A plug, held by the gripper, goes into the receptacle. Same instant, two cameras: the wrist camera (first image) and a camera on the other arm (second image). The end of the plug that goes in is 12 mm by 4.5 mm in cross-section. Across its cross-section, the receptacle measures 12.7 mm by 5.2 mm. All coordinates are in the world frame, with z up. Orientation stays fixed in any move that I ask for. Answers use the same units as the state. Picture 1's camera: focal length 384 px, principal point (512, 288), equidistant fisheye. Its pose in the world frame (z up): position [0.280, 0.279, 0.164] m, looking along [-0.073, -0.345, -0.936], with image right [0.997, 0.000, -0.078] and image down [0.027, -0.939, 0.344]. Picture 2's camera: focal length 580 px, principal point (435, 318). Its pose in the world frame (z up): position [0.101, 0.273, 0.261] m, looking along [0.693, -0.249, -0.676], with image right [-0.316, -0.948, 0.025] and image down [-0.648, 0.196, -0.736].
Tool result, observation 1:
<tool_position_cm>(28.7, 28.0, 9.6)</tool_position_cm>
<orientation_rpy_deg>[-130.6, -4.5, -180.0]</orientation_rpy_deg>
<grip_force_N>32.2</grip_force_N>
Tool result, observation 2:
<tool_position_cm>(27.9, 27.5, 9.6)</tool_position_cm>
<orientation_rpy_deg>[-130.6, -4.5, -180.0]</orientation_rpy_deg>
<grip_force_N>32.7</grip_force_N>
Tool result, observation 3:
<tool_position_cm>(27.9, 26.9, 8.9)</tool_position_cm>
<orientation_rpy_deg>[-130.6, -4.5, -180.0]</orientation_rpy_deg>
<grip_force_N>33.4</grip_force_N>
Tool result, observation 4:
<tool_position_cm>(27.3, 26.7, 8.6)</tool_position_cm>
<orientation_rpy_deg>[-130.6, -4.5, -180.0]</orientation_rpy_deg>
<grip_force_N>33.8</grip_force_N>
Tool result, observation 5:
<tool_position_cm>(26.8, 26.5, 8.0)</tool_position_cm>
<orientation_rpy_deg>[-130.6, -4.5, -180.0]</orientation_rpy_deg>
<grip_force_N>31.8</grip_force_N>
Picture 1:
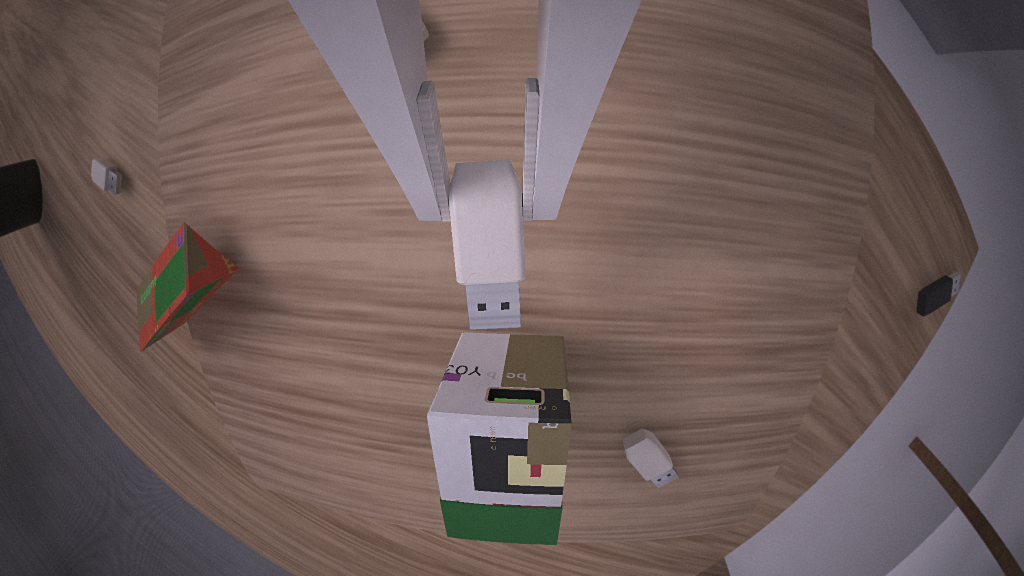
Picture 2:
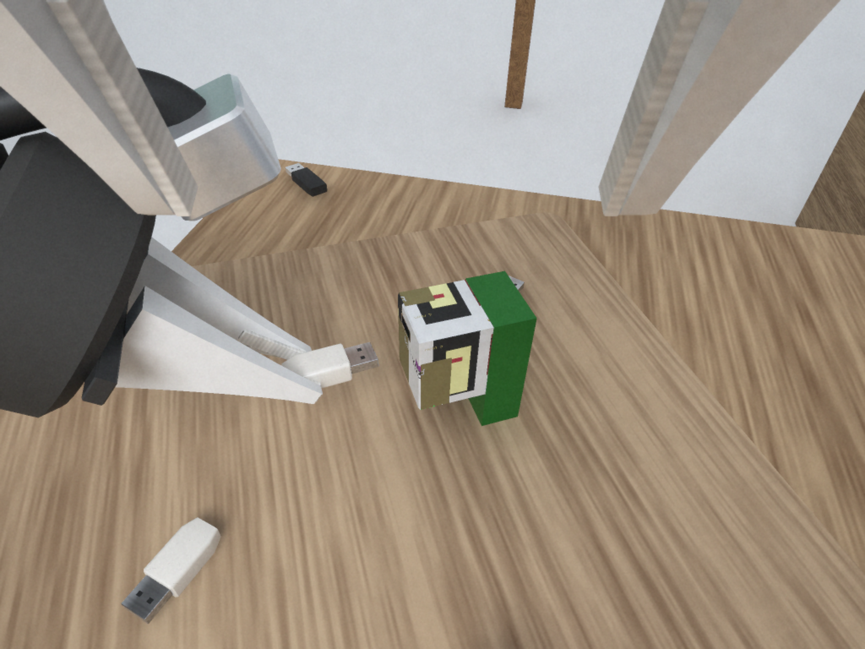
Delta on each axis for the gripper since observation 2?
(-1.1, -1.0, -1.6)
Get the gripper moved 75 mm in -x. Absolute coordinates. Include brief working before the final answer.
Now at (26.8, 26.5, 8.0)
Move by (-7.5, 0.0, 0.0)
x: 26.8 - 7.5 = 19.3
y: 26.5 + 0.0 = 26.5
z: 8.0 + 0.0 = 8.0
Final answer: (19.3, 26.5, 8.0)
